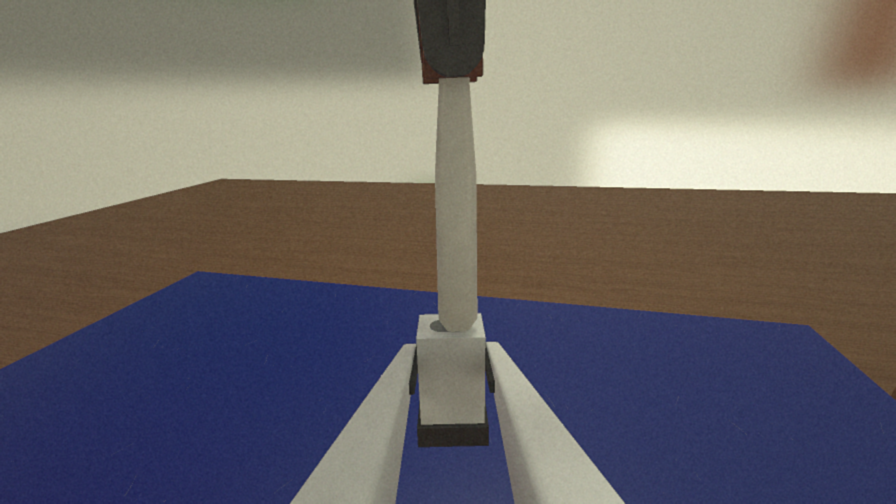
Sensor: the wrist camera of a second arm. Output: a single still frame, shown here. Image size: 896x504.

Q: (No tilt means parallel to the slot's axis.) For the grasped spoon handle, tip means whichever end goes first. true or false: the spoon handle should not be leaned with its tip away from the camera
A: false

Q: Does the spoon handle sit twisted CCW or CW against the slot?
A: It sits twisted 5° CCW.

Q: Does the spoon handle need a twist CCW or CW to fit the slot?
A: It needs a 5° twist CW.

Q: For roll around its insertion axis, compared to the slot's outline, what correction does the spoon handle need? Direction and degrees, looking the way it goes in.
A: Clockwise 5°

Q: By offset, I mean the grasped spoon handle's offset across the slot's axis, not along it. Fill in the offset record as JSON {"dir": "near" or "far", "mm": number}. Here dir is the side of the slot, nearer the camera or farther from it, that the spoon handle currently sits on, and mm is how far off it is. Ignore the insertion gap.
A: {"dir": "near", "mm": 4}

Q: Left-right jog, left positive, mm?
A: 3 mm
